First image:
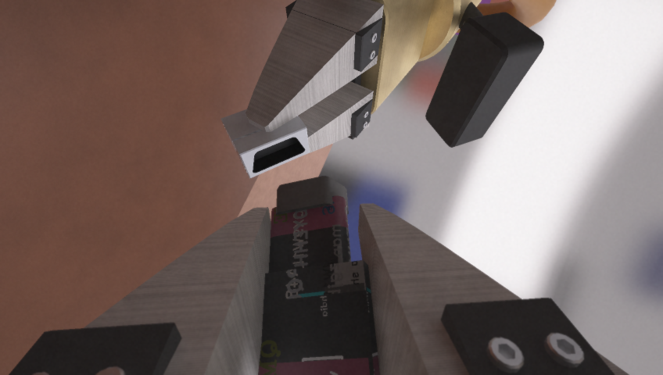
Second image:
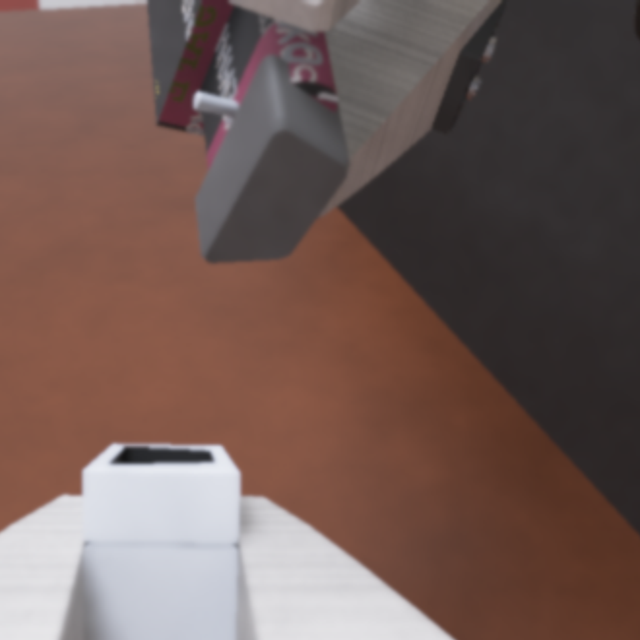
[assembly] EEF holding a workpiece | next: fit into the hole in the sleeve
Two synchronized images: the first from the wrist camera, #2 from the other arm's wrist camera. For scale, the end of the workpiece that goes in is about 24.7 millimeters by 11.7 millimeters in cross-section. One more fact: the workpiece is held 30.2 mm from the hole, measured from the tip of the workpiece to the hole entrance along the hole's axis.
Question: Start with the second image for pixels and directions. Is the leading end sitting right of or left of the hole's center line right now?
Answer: right

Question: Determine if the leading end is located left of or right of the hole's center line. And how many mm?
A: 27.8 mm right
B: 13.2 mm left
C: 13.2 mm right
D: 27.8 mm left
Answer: C

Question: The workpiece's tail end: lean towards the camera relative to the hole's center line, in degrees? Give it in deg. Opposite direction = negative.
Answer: -27

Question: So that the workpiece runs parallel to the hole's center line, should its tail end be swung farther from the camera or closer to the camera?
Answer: closer

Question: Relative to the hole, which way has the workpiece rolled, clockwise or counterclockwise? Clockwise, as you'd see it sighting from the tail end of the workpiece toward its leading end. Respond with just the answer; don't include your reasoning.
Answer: counterclockwise

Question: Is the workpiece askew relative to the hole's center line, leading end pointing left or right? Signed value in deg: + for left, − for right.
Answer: -7

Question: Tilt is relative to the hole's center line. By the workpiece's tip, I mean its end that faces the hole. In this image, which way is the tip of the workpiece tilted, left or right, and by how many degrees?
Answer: Right, 7 degrees
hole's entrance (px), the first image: (277, 153)
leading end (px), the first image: (308, 187)
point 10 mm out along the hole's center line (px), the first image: (287, 170)
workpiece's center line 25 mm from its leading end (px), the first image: (309, 260)
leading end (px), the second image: (276, 210)
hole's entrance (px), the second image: (165, 455)
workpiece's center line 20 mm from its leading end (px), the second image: (258, 86)
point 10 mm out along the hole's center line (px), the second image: (166, 375)
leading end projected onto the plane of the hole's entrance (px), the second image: (269, 456)
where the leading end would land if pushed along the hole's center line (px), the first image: (272, 131)

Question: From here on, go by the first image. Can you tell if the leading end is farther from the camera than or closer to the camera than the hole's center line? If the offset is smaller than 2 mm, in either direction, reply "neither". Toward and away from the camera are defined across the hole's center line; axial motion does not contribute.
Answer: closer

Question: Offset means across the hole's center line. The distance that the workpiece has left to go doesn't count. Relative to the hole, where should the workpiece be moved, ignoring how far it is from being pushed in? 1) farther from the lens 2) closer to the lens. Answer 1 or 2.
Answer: 1
